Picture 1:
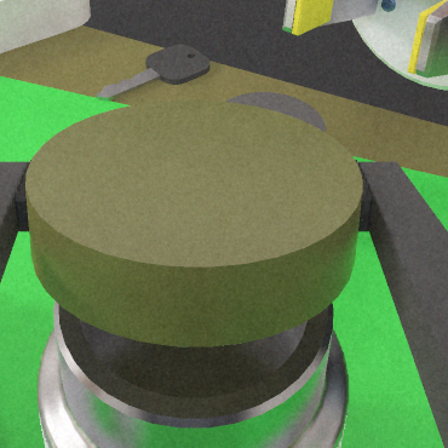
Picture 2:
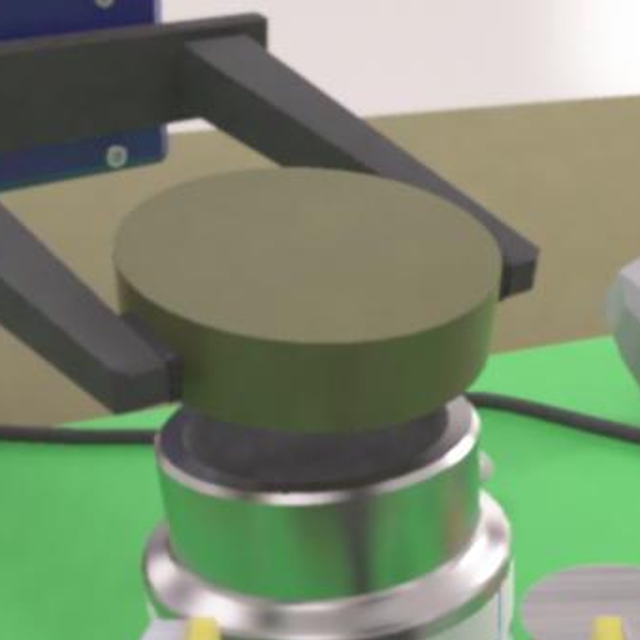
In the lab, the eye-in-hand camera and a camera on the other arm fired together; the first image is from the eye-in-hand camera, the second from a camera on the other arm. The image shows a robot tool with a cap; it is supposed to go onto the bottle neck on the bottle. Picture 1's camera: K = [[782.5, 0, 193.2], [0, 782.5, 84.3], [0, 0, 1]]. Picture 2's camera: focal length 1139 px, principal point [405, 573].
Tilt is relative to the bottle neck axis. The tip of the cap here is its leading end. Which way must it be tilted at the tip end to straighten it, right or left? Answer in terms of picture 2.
right
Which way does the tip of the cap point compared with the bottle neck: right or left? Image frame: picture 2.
Left
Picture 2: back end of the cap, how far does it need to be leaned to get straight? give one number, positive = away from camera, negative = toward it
+10°
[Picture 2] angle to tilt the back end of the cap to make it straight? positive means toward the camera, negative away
-10°
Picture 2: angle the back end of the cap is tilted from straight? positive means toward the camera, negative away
+10°
